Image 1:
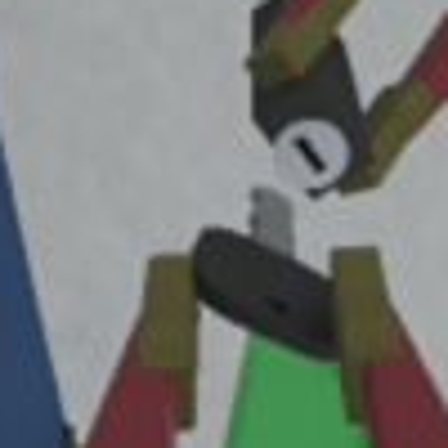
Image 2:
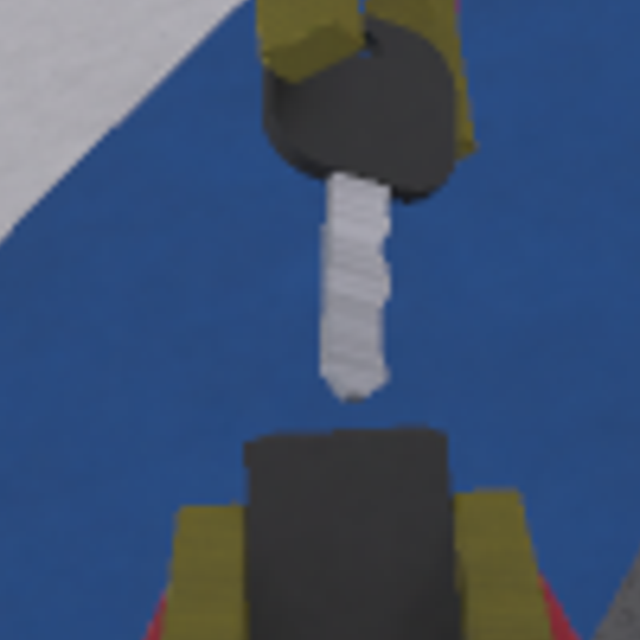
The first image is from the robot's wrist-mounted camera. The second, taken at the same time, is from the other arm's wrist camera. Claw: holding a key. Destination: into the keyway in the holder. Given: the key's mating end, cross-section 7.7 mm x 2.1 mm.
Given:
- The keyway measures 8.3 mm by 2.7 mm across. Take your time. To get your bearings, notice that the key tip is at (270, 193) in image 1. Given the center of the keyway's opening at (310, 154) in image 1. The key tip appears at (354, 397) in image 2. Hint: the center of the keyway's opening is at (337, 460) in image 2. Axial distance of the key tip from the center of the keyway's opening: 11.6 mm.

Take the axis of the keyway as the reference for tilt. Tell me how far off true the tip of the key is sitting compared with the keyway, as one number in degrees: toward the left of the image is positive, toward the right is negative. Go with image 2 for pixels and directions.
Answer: 4°
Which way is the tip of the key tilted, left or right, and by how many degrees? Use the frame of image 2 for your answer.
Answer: Left, 4 degrees
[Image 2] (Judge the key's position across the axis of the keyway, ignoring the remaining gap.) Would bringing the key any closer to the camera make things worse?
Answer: No
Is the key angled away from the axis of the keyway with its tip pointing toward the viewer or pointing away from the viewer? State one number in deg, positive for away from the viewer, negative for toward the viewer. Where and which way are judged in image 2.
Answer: +2
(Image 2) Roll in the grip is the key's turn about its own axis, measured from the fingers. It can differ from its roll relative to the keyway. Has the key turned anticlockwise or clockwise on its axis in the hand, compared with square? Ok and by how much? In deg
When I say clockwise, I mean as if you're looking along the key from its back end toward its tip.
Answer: clockwise, 30°
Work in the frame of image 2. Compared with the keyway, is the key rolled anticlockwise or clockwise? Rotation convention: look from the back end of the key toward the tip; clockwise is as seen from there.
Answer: anticlockwise
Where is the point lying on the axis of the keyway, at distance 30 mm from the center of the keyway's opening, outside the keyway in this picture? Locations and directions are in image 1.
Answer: (319, 225)
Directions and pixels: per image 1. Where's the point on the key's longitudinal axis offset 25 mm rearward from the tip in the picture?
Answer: (270, 248)
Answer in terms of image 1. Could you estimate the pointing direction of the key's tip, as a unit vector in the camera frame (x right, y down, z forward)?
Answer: [0.00, -0.37, 0.93]
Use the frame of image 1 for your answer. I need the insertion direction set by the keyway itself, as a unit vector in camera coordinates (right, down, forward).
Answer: [-0.02, -0.43, 0.90]
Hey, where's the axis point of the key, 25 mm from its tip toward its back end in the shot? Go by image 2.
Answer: (358, 210)
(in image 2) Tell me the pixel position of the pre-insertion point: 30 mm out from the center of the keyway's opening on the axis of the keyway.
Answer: (325, 224)
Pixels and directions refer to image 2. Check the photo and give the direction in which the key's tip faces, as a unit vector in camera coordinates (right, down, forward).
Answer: [-0.03, 0.90, -0.42]
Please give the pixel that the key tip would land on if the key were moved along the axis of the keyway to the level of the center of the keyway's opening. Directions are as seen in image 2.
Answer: (359, 491)
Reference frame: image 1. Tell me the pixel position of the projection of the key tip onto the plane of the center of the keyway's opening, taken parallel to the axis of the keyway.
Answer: (269, 168)
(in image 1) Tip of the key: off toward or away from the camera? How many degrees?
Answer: Away, 4°
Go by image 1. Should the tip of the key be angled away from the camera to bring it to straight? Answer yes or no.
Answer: no
